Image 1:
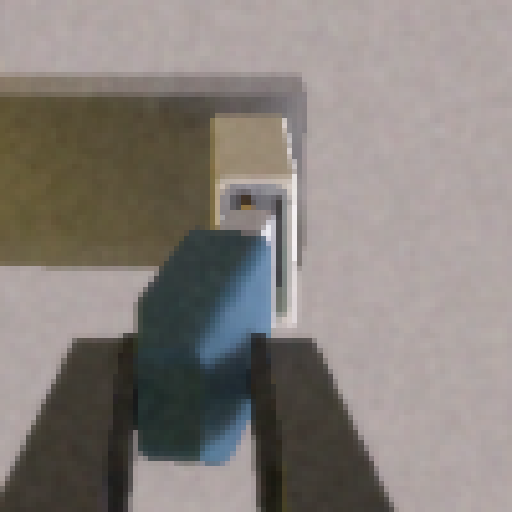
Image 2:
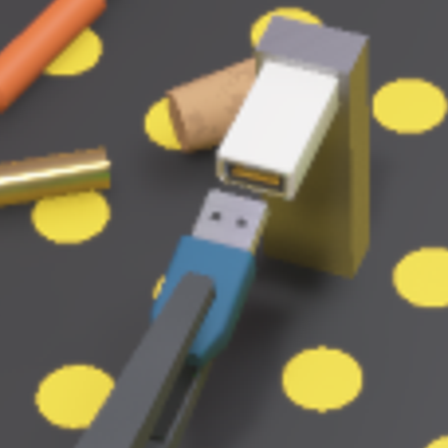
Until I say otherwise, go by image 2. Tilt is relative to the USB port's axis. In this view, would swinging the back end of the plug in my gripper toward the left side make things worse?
No
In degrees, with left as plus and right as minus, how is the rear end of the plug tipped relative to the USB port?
-4.8°
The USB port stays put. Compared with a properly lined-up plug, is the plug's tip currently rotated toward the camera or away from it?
The tip is rotated 11.3° toward the camera.
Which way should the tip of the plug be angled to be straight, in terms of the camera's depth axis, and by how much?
Away from the camera, 11.3°
